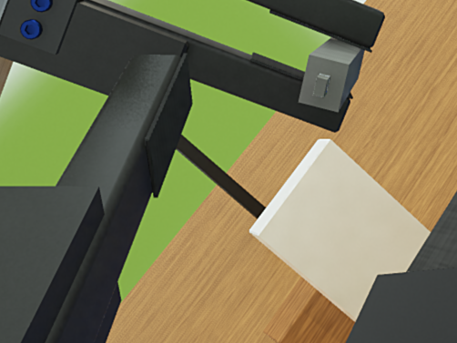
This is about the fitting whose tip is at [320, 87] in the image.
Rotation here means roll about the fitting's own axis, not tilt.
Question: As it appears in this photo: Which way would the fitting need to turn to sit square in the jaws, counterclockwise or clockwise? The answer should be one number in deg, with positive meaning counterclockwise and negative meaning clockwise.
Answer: -9
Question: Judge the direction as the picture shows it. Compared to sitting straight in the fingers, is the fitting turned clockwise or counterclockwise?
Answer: Counterclockwise
